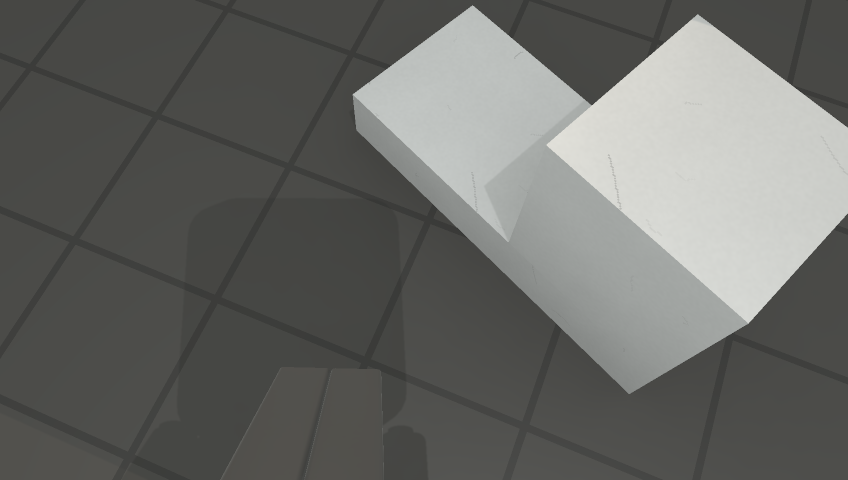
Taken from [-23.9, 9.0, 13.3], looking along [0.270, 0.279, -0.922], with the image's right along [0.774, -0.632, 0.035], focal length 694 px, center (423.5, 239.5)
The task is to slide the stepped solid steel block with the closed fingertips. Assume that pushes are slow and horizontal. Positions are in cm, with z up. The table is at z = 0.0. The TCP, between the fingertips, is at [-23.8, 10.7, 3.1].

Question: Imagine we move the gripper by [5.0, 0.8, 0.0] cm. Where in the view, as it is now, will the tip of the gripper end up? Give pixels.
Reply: [548, 191]

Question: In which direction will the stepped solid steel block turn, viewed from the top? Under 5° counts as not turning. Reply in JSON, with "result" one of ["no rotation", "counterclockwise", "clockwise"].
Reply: {"result": "clockwise"}

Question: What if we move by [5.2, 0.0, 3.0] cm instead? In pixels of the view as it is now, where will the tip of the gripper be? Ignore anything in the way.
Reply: [651, 119]

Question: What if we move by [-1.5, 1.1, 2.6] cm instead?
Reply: [128, 401]
